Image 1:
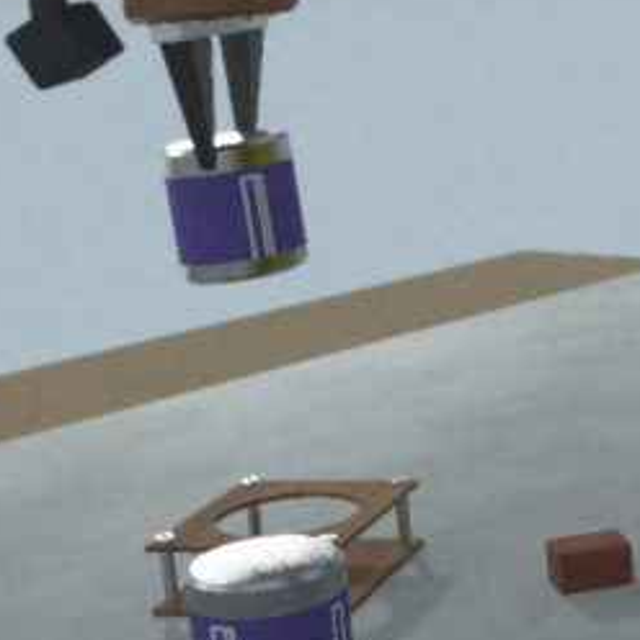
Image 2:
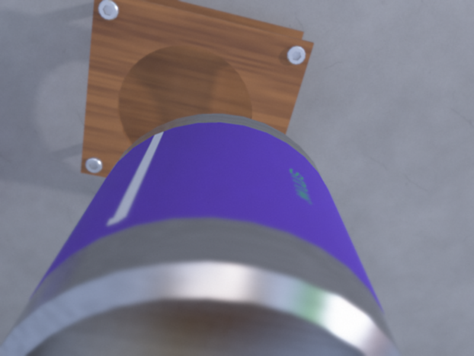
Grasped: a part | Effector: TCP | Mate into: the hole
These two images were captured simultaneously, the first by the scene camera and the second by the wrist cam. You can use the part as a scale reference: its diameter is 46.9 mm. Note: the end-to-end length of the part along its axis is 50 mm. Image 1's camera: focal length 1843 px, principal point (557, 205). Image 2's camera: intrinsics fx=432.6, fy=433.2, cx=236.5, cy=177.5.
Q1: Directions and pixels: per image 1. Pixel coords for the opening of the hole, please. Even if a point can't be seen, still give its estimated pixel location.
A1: (287, 513)
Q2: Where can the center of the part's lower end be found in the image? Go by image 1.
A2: (246, 271)
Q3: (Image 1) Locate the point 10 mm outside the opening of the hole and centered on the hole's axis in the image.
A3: (284, 486)
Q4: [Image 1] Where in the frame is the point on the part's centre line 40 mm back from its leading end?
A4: (228, 164)
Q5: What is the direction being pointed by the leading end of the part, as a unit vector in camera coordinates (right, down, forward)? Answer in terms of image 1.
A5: [0.14, 0.98, 0.14]
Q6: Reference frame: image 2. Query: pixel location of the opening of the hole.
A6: (185, 114)
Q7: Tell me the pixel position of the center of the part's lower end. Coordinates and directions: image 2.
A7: (216, 219)
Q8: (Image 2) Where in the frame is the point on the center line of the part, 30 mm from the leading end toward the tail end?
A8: (209, 323)
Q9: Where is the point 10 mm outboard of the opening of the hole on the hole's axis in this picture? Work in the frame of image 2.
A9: (182, 123)
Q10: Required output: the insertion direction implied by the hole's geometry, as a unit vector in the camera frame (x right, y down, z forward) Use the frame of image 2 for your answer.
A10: [-0.03, -0.47, 0.88]
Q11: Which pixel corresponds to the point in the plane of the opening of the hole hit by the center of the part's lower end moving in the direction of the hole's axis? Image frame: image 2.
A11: (220, 92)
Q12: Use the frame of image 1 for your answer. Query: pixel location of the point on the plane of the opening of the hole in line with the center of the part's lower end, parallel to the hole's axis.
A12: (272, 503)
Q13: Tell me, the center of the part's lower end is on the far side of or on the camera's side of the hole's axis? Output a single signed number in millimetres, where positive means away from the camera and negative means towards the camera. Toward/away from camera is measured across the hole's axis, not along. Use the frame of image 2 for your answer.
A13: -11
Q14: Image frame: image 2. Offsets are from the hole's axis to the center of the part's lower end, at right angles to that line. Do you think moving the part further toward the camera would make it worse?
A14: Yes
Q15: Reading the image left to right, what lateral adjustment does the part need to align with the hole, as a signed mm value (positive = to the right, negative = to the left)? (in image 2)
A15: -13 mm
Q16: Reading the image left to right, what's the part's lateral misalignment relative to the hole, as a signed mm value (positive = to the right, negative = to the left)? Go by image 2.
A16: +13 mm
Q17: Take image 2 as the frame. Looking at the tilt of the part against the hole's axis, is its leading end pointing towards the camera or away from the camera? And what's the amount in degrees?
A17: away, 3 degrees
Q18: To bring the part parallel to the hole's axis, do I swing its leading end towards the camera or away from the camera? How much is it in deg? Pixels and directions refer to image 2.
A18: towards, 3 degrees
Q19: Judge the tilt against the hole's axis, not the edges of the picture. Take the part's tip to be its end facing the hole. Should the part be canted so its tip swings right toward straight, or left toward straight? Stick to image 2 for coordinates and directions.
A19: Left
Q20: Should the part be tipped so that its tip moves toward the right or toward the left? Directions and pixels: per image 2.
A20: Its tip should move toward the left.
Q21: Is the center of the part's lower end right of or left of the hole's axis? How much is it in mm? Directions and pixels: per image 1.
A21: left, 5 mm
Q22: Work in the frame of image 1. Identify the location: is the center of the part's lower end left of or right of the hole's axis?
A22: left
